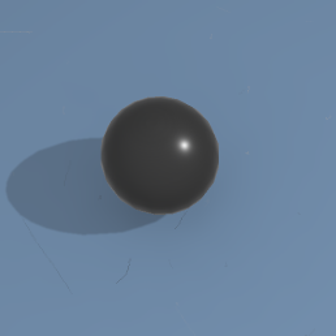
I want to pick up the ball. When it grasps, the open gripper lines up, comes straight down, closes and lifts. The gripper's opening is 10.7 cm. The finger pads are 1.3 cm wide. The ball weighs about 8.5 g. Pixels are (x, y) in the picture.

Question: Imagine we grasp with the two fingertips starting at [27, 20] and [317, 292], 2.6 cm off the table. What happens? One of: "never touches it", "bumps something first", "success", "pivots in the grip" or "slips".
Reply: slips
